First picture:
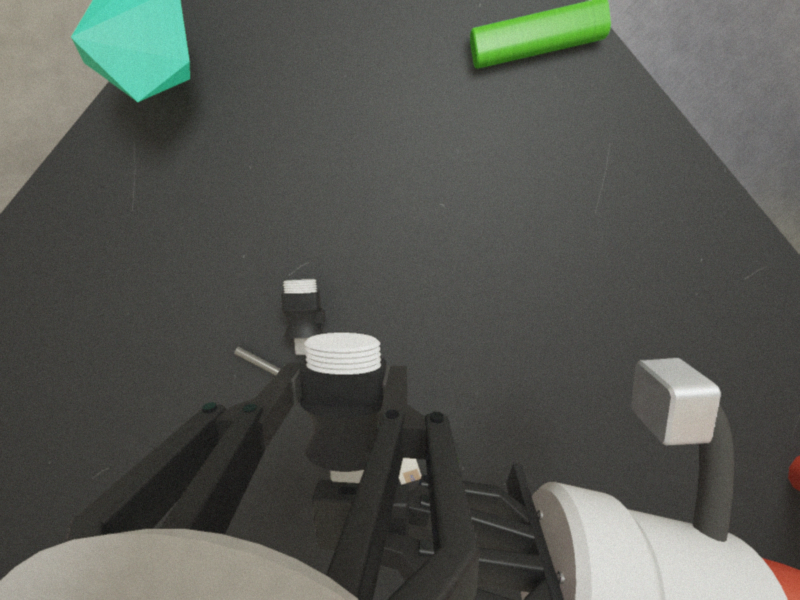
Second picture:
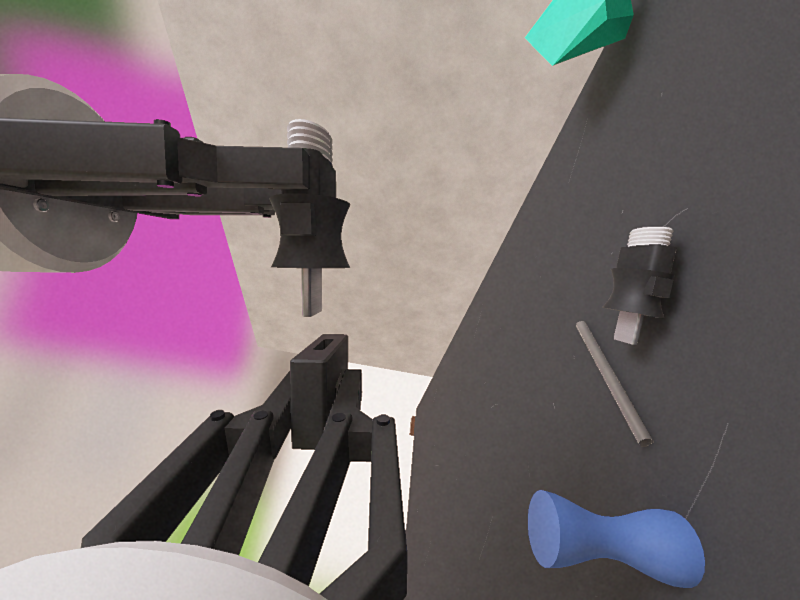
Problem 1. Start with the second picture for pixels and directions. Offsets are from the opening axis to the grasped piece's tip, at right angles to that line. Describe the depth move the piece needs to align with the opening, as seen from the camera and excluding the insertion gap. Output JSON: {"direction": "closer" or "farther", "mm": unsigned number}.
{"direction": "closer", "mm": 3}
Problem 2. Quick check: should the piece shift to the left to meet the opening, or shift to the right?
It should shift to the right.
